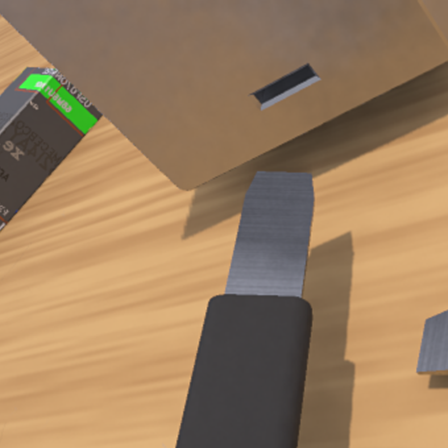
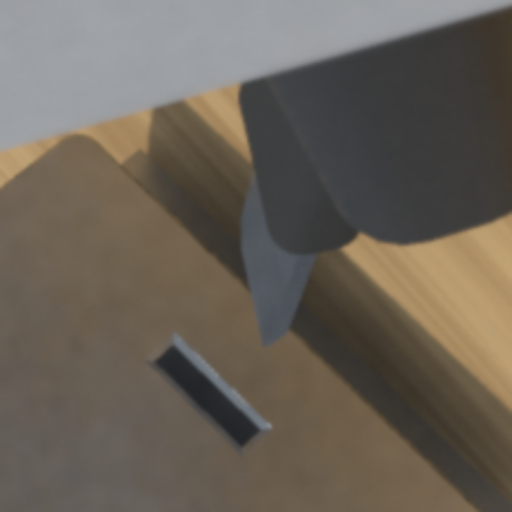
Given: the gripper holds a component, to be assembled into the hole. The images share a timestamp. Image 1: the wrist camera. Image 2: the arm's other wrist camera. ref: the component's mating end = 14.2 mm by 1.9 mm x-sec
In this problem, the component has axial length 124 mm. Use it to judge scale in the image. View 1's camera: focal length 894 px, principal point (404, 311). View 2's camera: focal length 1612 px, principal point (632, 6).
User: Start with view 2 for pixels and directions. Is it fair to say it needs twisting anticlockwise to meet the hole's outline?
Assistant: Yes
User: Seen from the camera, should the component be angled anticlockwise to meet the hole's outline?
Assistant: Yes
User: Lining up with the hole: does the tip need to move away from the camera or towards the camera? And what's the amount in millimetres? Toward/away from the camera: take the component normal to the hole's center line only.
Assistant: towards, 4.3 mm
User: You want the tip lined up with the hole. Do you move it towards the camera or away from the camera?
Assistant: towards
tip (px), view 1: (284, 173)
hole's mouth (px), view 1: (283, 87)
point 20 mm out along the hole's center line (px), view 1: (273, 142)
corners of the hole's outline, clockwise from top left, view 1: (252, 96), (307, 67), (315, 77), (261, 106)
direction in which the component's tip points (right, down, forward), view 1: [0.02, -0.75, 0.66]
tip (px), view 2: (256, 297)
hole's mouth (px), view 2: (208, 393)
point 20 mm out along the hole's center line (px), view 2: (222, 343)
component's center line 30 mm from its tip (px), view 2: (288, 194)
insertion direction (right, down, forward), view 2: [-0.30, 0.48, 0.82]
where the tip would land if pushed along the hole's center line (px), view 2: (235, 365)
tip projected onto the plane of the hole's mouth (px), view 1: (297, 102)
